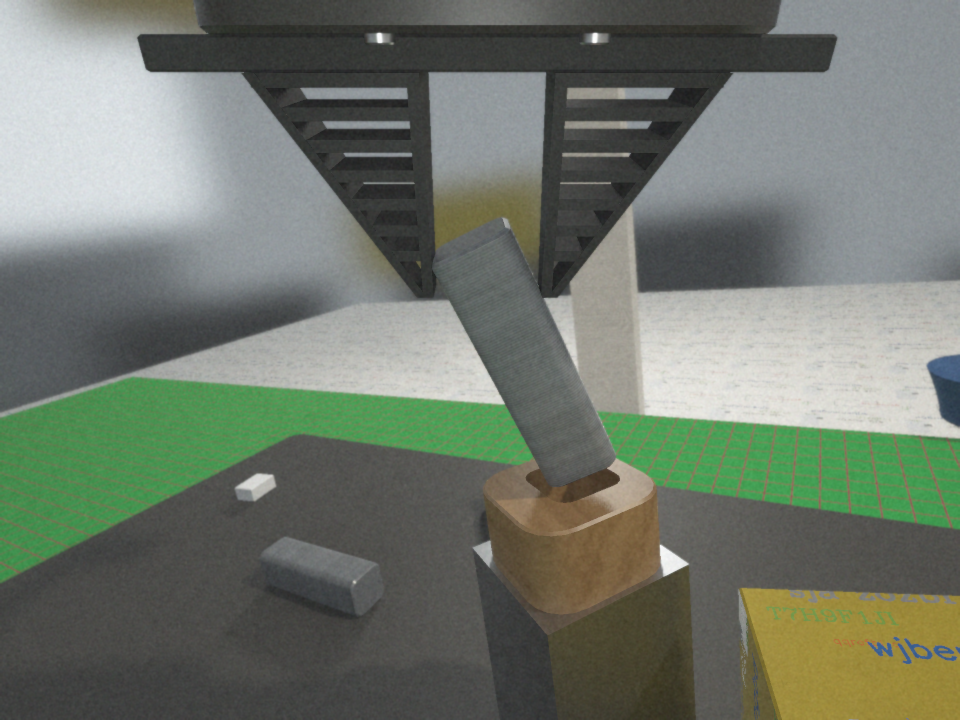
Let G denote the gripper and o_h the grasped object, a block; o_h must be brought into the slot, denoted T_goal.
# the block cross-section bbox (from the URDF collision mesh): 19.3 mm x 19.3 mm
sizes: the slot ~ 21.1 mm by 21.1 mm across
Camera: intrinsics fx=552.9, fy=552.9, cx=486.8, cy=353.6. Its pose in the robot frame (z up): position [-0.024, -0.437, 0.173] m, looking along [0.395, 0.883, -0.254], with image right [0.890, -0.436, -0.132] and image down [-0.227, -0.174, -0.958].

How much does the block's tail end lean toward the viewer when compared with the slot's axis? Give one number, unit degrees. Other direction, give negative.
10
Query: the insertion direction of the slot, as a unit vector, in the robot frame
[0.00, 0.00, -1.00]
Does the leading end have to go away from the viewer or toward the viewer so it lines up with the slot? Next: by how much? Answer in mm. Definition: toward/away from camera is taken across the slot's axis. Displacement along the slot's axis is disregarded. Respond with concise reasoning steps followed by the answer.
Leading end at (578, 458), slot at (571, 477)
Gap along the axis ≈ 5.8 mm
Pushed straight in, it lands at (580, 477)
Its miss has a component of 0.2 px toward the viewer
Scale that way ≈ 1.78 px/mm
Offset = 0.2 / 1.78 = 0.1 mm
So: Away, 0.1 mm
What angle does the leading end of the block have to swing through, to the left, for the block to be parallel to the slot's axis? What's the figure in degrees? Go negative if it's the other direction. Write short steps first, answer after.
Leading end at (578, 458)
50 mm back along its center line: (498, 298)
If it were straight, that would be at (560, 273)
The difference has a component of 62.4 px to the left
At about 4.15 px/mm, that's 62.4 / 4.15 = 15.0 mm
Its tail end leans asin(15.0 / 50) = 17° that way, so its leading end points to the right
So: 17
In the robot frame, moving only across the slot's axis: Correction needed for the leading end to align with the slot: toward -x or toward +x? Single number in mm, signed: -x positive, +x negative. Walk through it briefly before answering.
Move to the right ≈ -2.3 mm, along [0.85, -0.53, 0.00]
Move away from the viewer ≈ 0.1 mm, along [0.53, 0.85, 0.00]
x: -2.3 × 0.85 + 0.1 × 0.53 = -1.9 mm
So: 1.9
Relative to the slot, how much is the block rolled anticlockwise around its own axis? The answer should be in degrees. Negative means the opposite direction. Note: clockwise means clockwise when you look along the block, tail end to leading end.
-27
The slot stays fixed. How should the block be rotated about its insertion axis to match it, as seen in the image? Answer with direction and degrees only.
counterclockwise 27 degrees
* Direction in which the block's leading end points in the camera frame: [0.44, 0.82, 0.36]
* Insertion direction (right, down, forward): [0.13, 0.96, 0.25]
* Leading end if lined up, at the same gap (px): (569, 458)
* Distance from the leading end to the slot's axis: 2.3 mm
